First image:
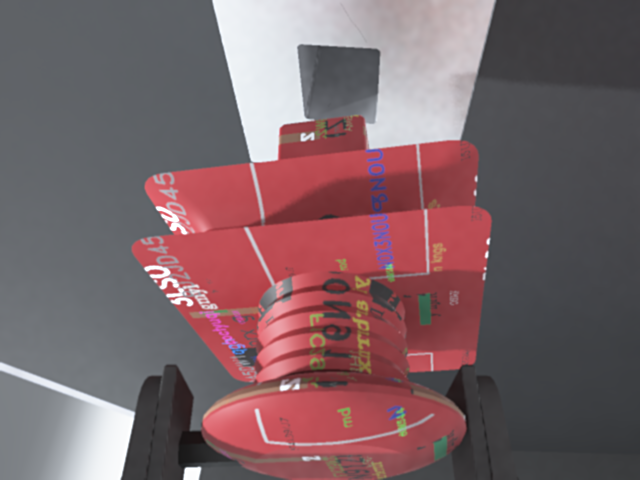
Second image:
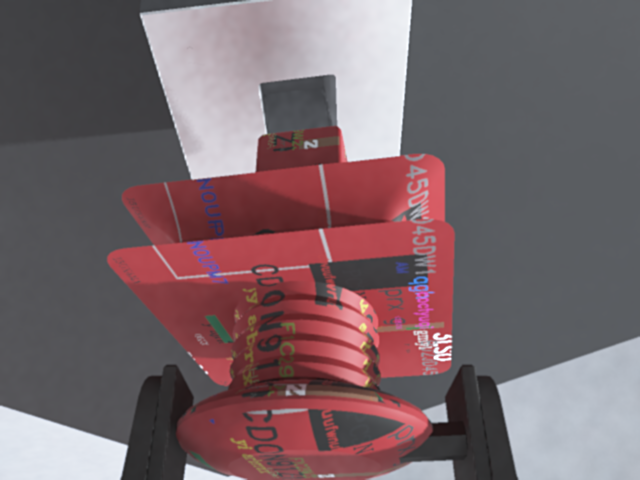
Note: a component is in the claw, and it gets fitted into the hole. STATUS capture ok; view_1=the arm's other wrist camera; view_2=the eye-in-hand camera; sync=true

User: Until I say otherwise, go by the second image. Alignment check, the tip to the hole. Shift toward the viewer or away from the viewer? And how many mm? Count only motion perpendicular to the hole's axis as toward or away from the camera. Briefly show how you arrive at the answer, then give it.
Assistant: The second image: tip at (309, 165), hole at (300, 119)
The first image: tip at (330, 156), hole at (339, 86)
Let g be the gap along the axis, d the offset away from the second image's camera, and s the offset to the right in the second image
s ≈ 0.1 mm
In the second image it looks 9.7 mm out along the axis: 0.65 g + 0.76 d = 9.7
In the first image it looks 14.0 mm out along the axis: 0.72 g - 0.68 d + 0.13 s = 14.0
Solving: g = 17.4 mm, d = -2.1 mm
So: Away, 2.1 mm
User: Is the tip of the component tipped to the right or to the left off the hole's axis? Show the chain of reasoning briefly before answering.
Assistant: Tip at (309, 165)
50 mm back along its center line: (306, 396)
If it were straight, that would be at (347, 384)
The difference has a component of 43.6 px to the left
At about 6.17 px/mm, that's 43.6 / 6.17 = 7.1 mm
Its back end leans asin(7.1 / 50) = 8° that way, so its tip points to the right
So: Right
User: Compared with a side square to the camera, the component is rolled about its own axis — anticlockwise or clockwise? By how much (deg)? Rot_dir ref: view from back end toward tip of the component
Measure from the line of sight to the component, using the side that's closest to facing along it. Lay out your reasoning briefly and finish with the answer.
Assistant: Across its tip, its midline runs from (272, 169) to (346, 161)
Square to the camera, that would run from (271, 164) to (346, 165)
So it's rolled about 11° anticlockwise
So: Anticlockwise, 11°
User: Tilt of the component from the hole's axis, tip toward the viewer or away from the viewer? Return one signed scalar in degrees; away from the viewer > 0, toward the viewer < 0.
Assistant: -4
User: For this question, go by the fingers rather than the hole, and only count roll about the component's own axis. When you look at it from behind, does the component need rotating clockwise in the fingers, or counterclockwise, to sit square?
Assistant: clockwise
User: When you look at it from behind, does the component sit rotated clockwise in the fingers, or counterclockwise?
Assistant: counterclockwise
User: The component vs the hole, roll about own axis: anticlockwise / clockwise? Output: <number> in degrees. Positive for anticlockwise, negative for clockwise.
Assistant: 7
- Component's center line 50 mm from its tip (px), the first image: (332, 390)
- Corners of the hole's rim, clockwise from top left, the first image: (296, 43), (380, 48), (376, 124), (304, 119)
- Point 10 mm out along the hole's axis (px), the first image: (333, 121)
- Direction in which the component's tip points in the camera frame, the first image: [0.00, -0.83, 0.56]
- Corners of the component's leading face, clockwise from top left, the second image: (259, 134), (339, 125), (352, 192), (283, 199)
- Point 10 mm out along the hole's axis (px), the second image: (305, 148)
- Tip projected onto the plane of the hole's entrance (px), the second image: (299, 112)
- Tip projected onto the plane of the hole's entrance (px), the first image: (339, 93)
